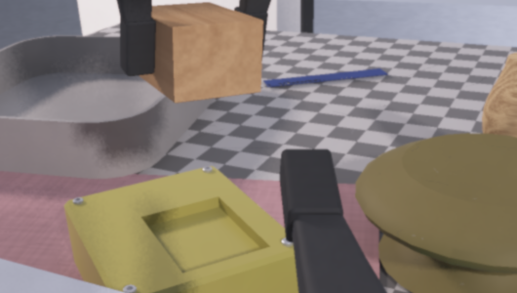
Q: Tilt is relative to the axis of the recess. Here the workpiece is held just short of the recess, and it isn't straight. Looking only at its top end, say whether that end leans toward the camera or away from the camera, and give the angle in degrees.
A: Away from the camera, 2°
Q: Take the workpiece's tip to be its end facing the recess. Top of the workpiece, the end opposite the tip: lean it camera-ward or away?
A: Camera-ward
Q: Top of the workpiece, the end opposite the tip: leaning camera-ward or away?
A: Away
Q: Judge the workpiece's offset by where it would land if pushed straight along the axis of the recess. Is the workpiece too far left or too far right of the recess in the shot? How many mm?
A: Right, 1 mm
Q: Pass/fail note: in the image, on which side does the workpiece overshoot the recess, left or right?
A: Right
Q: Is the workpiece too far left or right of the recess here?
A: right
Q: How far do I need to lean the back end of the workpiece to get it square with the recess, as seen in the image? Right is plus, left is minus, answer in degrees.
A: -3°
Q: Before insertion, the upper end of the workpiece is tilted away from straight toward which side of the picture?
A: Right
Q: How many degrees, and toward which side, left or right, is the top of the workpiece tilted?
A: 3 degrees, right
